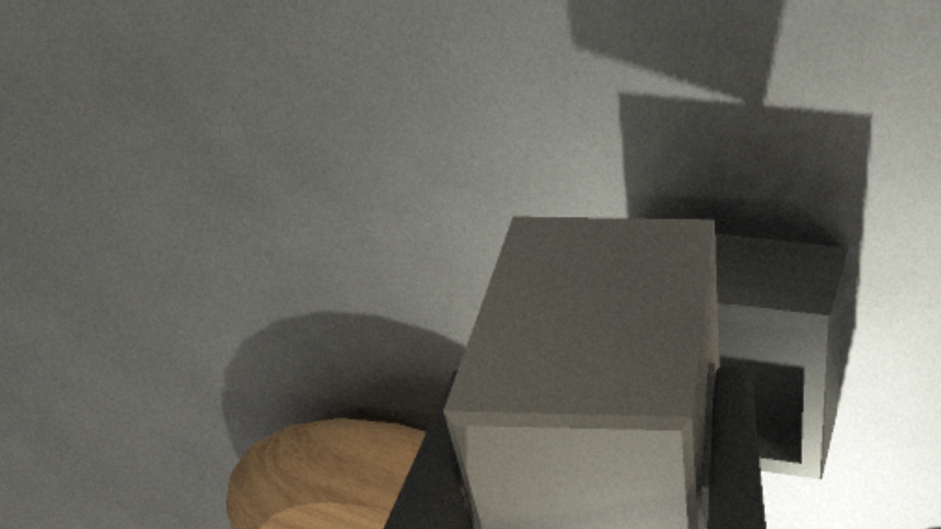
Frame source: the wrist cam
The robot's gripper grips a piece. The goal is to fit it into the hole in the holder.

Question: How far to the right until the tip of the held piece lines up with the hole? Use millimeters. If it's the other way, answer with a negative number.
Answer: 19.7
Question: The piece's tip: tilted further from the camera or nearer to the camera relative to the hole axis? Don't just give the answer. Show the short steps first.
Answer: If it were straight, the piece would be seen about 42° from end-on
It's seen about 37° from end-on
Its tail end leans 42 - 37 = 5° nearer to the camera, so its tip points further from the camera
Answer: Further
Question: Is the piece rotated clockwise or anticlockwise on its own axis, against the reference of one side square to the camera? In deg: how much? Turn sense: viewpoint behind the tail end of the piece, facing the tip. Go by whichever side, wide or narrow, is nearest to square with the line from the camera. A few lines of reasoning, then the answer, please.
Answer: Across its tip, its midline runs from (537, 295) to (710, 298)
Square to the camera, that would run from (537, 276) to (708, 316)
So it's rolled about 15° anticlockwise
Answer: Anticlockwise, 15°
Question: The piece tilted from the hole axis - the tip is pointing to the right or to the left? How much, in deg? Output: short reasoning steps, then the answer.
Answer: Tip at (623, 296)
30 mm back along its center line: (596, 428)
If it were straight, that would be at (560, 429)
The difference has a component of 33.4 px to the right
At about 7.44 px/mm, that's 33.4 / 7.44 = 4.5 mm
Its tail end leans asin(4.5 / 30) = 9° that way, so its tip points to the left
Answer: Left, 9°
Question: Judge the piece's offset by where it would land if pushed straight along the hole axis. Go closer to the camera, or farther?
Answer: Farther.
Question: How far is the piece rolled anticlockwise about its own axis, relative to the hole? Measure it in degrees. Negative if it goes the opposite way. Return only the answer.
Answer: 0
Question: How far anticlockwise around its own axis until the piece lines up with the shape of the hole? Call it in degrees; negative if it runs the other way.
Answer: 0
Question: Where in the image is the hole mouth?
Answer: (715, 389)
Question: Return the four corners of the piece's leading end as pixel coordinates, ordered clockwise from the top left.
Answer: (523, 219), (707, 222), (712, 366), (549, 362)
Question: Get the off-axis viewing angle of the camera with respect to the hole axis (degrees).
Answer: 44°
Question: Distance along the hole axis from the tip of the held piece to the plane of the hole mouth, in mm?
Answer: 7.9 mm
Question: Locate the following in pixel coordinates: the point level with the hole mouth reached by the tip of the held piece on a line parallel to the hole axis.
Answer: (637, 266)
